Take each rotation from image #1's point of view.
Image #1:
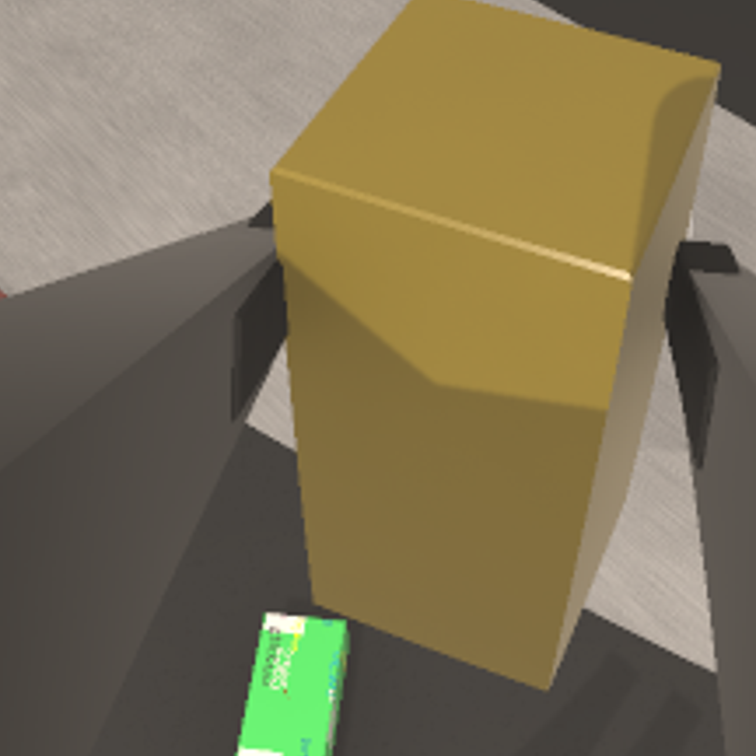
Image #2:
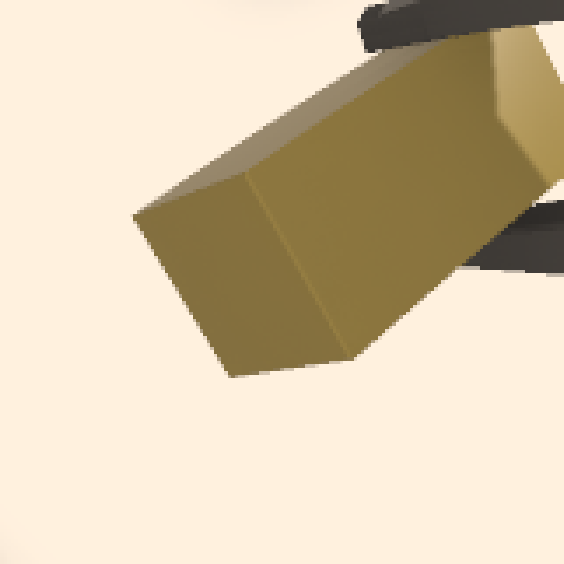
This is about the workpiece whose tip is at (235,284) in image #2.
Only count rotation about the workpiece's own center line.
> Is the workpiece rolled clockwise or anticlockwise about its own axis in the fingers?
Clockwise
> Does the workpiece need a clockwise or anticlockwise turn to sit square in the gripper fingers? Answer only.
Anticlockwise
